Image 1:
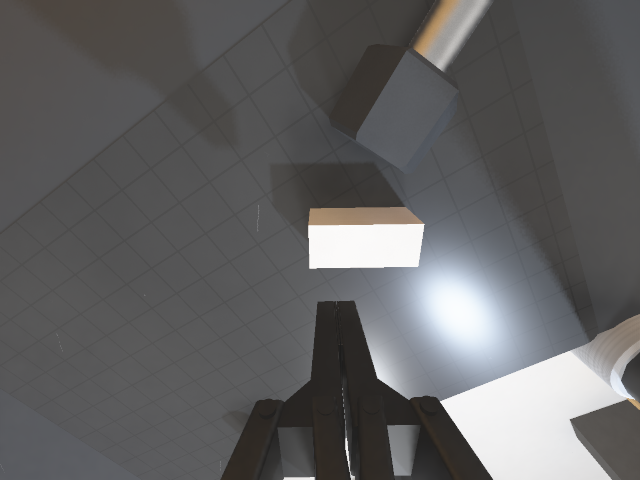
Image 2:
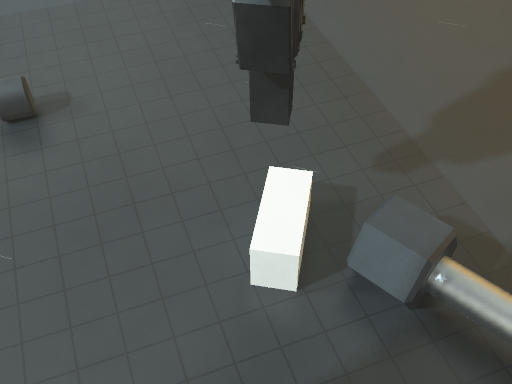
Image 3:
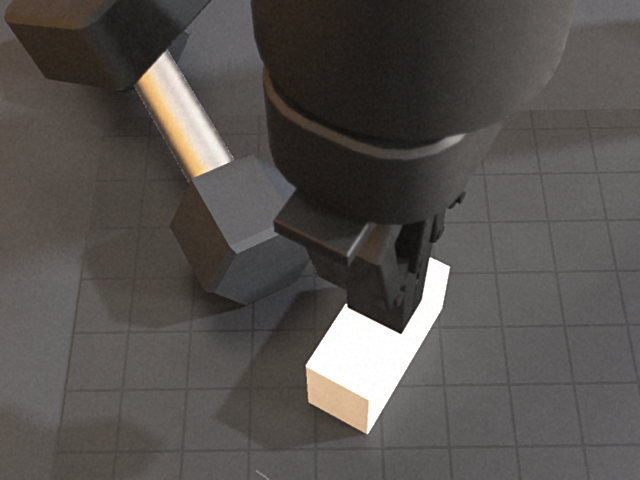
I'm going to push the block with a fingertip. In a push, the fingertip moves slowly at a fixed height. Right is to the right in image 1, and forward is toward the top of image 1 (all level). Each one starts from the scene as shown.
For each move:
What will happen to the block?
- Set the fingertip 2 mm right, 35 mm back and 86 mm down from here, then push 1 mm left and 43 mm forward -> It slides, and turns clockwise by about 30° (seen from above).
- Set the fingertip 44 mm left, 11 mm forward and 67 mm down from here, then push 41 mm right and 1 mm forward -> It slides along with almost no turn.
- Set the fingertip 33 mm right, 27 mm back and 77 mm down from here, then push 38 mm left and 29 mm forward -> It slides, and turns clockwise by about 20° (seen from above).
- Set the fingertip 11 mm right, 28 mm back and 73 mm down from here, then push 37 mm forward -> It slides, and turns clockwise by about 20° (seen from above).
